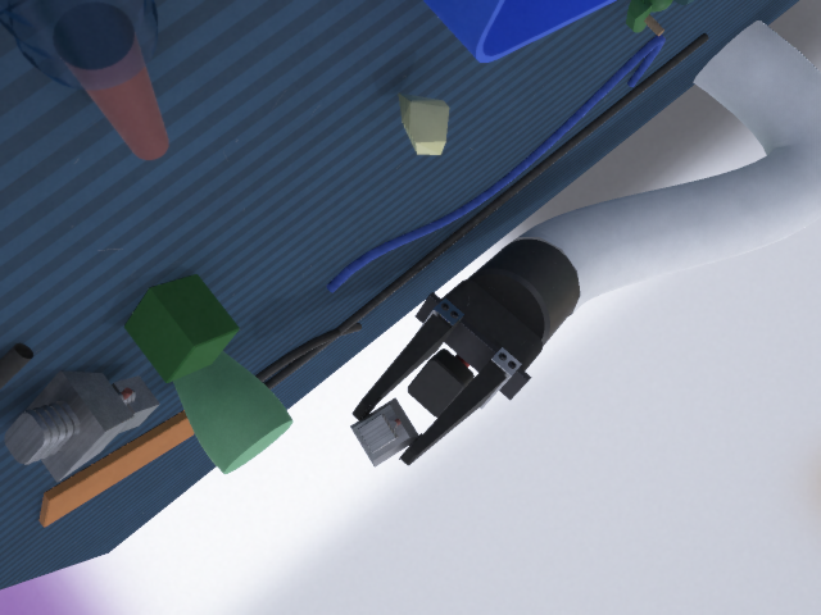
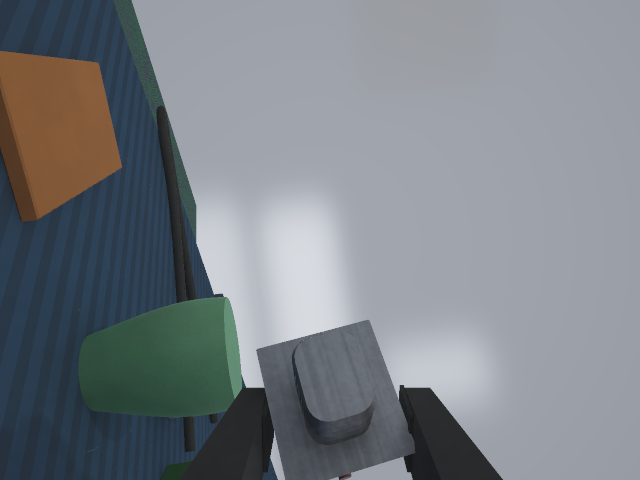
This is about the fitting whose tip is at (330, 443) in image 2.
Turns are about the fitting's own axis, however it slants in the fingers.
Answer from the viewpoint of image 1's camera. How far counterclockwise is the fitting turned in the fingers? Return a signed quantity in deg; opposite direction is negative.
-16.0
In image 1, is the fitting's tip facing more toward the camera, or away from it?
toward
